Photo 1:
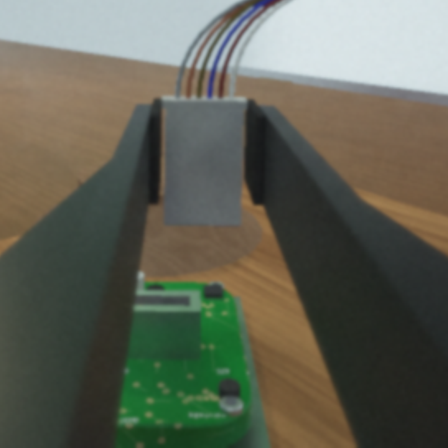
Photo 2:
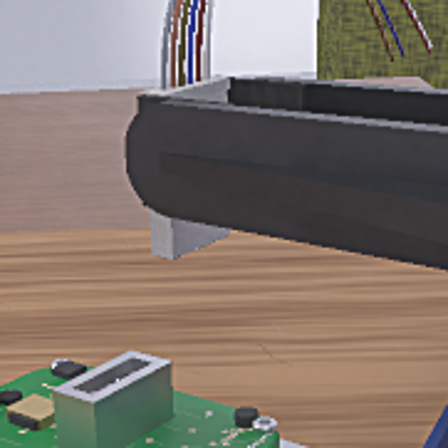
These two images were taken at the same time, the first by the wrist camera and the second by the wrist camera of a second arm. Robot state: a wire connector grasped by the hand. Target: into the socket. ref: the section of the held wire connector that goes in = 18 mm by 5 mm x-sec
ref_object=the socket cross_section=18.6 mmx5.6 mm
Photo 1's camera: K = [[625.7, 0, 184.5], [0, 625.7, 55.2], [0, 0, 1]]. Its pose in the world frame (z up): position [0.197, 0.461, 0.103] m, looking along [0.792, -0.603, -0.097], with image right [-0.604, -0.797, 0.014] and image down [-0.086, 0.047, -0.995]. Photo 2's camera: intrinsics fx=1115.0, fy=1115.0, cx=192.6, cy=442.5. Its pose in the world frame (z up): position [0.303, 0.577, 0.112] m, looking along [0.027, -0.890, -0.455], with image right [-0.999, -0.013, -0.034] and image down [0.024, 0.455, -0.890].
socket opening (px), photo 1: (154,300)
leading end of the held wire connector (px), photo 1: (202,222)
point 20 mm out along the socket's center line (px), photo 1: (155,225)
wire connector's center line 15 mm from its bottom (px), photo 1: (203,160)
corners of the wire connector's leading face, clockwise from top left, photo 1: (164,218), (238,219), (240,226), (163,226)
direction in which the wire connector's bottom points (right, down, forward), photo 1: [-0.01, 1.00, 0.10]
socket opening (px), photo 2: (113,375)
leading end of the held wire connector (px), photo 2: (191,246)
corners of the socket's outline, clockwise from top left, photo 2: (71,388), (132,357), (153,362), (92,394)
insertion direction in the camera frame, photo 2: [0.03, 0.89, 0.45]
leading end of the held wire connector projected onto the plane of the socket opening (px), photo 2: (196,369)
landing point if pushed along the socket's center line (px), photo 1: (200,325)
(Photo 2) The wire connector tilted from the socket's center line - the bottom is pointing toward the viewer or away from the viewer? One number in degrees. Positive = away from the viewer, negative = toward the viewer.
0
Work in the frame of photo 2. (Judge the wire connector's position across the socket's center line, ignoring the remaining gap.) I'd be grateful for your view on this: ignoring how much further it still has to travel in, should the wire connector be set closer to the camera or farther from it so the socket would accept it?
closer
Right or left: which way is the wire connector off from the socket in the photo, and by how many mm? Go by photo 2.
Right, 17 mm
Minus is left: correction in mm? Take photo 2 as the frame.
-17 mm
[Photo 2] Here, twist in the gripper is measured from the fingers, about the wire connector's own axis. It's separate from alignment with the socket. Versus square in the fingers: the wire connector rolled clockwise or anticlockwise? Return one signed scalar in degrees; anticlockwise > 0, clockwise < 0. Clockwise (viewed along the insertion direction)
0
